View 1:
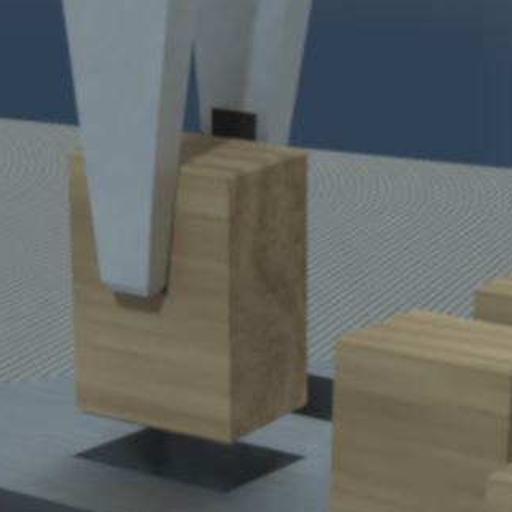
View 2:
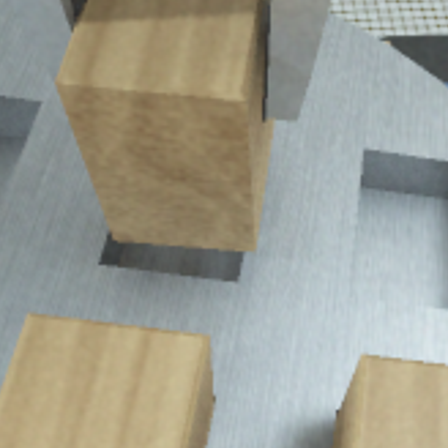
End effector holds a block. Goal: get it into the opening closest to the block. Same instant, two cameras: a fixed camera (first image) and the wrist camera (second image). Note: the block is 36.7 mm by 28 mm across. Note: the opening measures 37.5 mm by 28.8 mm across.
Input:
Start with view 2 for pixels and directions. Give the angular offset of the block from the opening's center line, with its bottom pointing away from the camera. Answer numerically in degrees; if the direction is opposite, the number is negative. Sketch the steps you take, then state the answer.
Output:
If it were straight, the block would be seen about 31° from end-on
It's seen about 32° from end-on
Its tail end leans 32 - 31 = 1° farther from the camera, so its bottom points closer to the camera
Answer: -1
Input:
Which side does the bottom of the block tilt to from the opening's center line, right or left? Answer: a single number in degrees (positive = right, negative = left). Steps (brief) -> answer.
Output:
Bottom at x=201, y=170
50 mm back along its center line: x=177, y=12
If it were straight, that would be at x=192, y=14
The difference has a component of 15.5 px left
At about 6.28 px/mm, that's 15.5 / 6.28 = 2.5 mm
Its tail end leans asin(2.5 / 50) = 3° that way, so its bottom points right
Answer: 3
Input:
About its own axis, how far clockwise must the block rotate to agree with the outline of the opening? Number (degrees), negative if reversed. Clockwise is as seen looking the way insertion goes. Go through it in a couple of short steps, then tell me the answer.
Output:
Across its bottom, its midline runs from x=139, y=164 to x=263, y=175
Matched to the opening, that would run from x=139, y=163 to x=262, y=177
So it's rolled about 2° counterclockwise
Answer: 2
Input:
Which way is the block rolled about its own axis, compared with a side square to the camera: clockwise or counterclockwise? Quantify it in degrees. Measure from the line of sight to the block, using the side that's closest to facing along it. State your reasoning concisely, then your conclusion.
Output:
Across its bottom, its midline runs from x=139, y=164 to x=263, y=175
Square to the camera, that would run from x=138, y=180 to x=262, y=160
So it's rolled about 17° clockwise
Answer: 17° clockwise
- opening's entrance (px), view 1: x=190, y=456
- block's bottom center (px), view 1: x=193, y=409
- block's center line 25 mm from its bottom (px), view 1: x=191, y=290
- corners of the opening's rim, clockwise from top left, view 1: x=70, y=455, x=159, y=422, x=307, y=456, x=224, y=493
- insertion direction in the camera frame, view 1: [-0.05, 0.96, 0.28]
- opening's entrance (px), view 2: x=188, y=195
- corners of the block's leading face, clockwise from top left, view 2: x=156, y=98, x=273, y=109, x=251, y=249, x=120, y=239
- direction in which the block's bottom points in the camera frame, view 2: [-0.11, 0.58, 0.80]
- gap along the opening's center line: 8.9 mm
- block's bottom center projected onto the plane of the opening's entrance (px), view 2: x=202, y=190
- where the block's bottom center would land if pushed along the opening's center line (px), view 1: x=192, y=451
